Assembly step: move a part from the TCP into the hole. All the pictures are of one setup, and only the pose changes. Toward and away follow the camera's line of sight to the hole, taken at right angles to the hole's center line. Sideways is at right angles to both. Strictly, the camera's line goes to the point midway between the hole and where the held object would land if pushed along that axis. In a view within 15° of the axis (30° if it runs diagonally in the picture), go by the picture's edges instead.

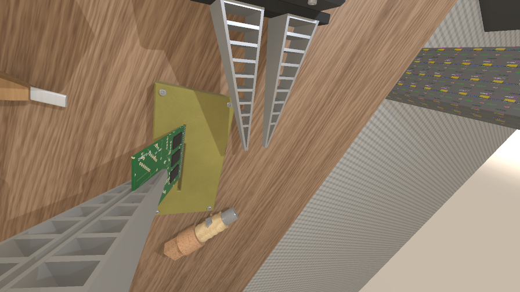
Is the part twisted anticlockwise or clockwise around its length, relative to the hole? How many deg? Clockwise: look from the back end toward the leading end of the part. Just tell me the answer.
0 deg

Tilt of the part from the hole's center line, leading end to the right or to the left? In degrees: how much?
Right, 20 deg

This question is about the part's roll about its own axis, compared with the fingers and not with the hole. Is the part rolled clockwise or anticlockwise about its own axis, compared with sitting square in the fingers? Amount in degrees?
Clockwise, 14 deg

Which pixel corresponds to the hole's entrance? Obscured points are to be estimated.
(181, 168)

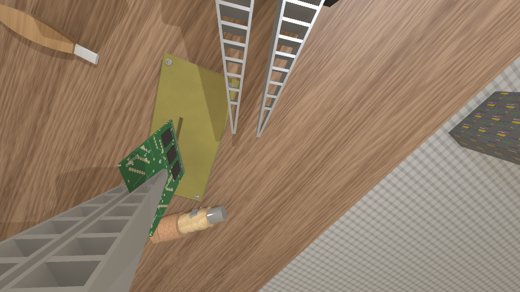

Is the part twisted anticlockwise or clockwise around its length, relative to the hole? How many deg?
Anticlockwise, 22 deg

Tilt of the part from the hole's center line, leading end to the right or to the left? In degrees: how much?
Left, 3 deg

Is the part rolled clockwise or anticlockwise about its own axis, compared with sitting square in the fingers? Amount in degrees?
Anticlockwise, 1 deg

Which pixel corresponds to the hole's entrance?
(175, 144)

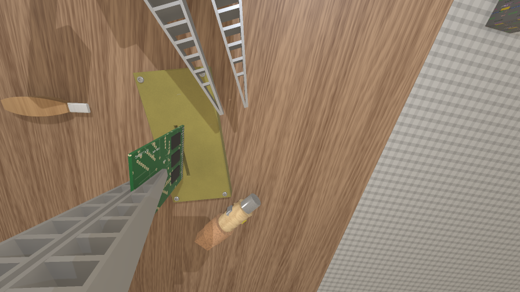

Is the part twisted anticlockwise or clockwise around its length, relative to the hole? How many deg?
Clockwise, 15 deg

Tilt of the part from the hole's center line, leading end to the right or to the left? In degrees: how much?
0 deg

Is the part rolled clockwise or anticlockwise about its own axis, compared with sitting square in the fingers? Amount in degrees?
Clockwise, 9 deg

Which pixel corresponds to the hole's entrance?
(182, 152)

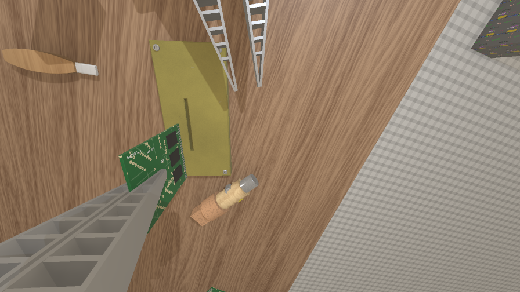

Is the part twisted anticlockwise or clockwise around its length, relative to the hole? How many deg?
Anticlockwise, 1 deg

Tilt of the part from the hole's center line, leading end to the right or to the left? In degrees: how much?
Right, 1 deg

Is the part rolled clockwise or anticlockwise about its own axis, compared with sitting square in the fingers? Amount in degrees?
0 deg

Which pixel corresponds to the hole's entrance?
(188, 126)

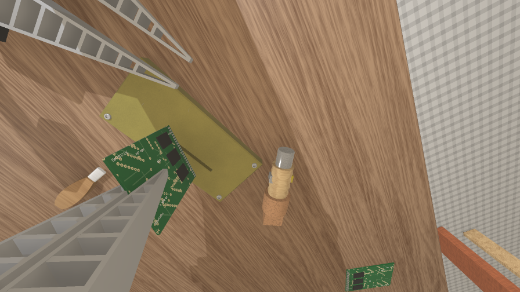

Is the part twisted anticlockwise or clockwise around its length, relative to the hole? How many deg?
Clockwise, 26 deg

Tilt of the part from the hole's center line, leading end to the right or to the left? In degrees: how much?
Right, 2 deg

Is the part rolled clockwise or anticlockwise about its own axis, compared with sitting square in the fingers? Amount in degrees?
Anticlockwise, 19 deg

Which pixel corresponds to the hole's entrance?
(189, 153)

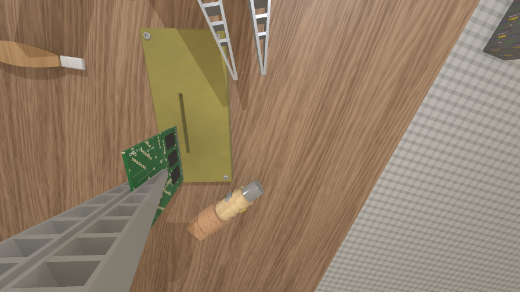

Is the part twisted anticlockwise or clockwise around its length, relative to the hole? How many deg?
0 deg

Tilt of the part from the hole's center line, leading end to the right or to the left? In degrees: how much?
Left, 3 deg

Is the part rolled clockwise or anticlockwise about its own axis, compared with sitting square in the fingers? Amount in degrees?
0 deg

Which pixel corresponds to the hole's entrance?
(184, 125)

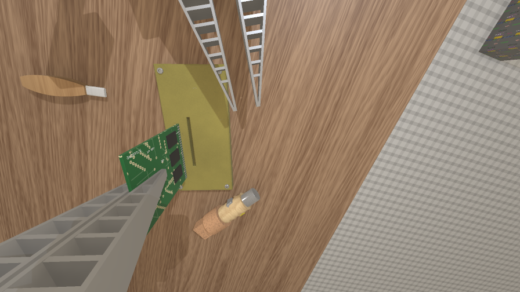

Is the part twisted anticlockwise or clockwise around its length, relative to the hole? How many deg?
0 deg

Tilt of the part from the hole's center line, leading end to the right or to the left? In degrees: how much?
0 deg

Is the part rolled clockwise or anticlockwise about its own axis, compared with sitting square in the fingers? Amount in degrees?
0 deg

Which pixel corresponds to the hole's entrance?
(191, 143)

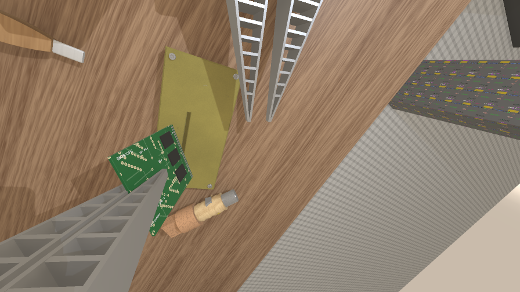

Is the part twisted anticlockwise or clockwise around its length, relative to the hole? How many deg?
Anticlockwise, 29 deg

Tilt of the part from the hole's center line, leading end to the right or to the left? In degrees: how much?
Right, 16 deg

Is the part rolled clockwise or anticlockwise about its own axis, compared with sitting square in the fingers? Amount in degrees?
Anticlockwise, 12 deg

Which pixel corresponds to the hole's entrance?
(184, 139)
